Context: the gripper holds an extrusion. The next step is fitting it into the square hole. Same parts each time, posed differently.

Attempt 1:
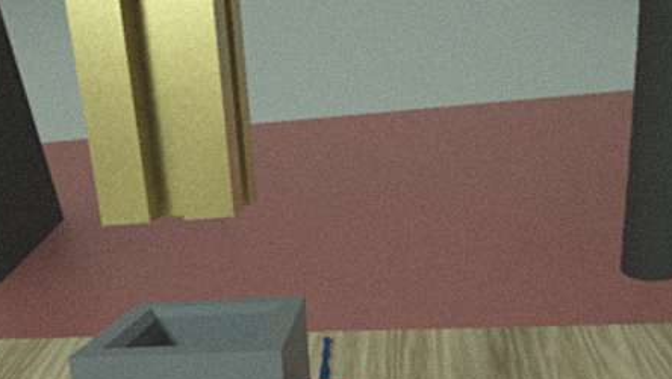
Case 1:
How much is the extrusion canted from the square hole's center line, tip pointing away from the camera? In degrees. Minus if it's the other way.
0

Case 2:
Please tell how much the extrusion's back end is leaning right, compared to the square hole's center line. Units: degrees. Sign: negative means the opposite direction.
0

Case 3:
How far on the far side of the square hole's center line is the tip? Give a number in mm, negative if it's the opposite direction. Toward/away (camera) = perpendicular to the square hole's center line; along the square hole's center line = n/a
0.0

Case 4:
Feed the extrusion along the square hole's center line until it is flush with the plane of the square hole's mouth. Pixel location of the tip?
(198, 323)

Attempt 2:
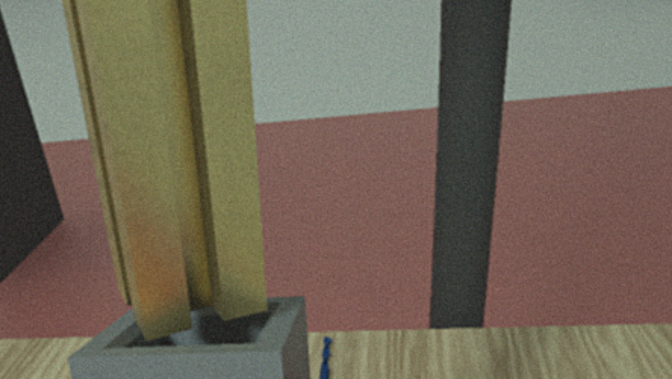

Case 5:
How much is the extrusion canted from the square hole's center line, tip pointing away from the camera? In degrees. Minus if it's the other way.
14

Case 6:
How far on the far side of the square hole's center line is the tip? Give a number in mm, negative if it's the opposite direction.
2.1

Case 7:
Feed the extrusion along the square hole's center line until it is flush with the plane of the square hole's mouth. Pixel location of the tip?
(192, 321)

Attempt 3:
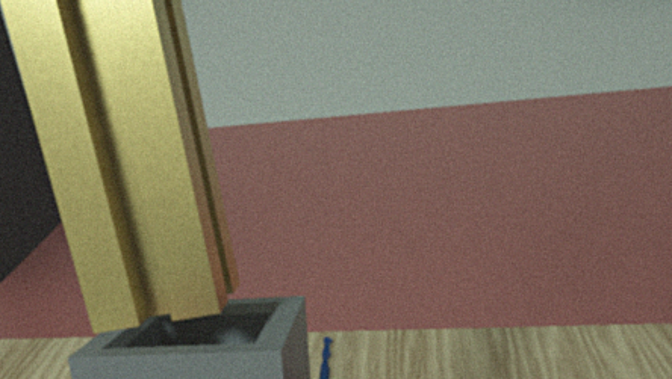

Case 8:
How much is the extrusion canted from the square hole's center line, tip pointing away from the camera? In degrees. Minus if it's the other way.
-2

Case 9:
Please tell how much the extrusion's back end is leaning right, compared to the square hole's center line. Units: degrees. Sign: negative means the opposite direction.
-6

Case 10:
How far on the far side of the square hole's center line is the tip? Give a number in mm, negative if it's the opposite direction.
-1.1

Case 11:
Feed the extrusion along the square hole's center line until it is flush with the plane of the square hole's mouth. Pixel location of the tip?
(174, 328)

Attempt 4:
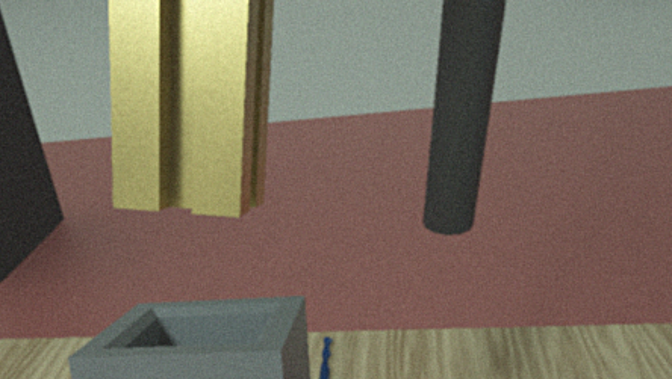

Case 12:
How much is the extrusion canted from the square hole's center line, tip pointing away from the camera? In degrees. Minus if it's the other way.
2

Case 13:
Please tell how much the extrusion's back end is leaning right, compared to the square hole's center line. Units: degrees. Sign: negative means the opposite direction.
8

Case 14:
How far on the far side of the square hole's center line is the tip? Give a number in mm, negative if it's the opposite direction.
5.2

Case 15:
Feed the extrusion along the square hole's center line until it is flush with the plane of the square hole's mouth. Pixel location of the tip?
(206, 314)

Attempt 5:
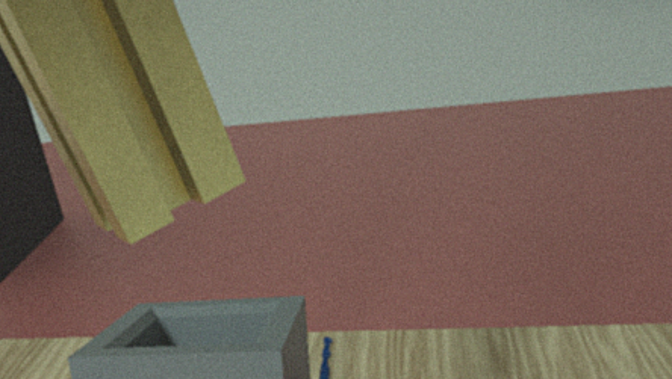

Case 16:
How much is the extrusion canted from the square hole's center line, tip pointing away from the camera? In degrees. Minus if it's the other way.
10

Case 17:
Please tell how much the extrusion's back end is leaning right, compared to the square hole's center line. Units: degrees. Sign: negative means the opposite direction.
-18

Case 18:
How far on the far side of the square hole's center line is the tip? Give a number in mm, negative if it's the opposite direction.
0.9

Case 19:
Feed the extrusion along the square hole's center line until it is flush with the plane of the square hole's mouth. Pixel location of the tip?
(182, 323)

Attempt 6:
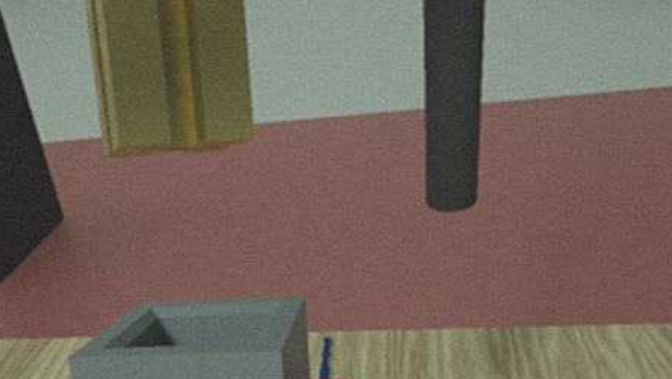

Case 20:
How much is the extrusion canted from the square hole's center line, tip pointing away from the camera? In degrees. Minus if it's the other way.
-5

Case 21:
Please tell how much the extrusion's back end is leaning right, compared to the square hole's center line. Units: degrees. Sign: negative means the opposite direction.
1

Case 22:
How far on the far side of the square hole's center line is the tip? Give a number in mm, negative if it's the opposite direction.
2.6

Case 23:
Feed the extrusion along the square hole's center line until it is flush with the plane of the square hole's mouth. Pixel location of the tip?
(195, 319)

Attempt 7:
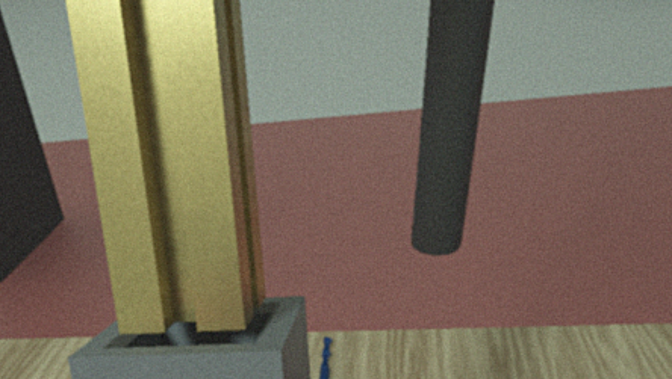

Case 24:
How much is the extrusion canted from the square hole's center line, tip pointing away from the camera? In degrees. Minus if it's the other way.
0

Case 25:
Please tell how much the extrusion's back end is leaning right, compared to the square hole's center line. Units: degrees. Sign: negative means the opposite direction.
0

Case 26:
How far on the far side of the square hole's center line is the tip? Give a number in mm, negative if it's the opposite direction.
0.0

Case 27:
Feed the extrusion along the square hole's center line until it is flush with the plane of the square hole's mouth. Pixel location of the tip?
(198, 323)
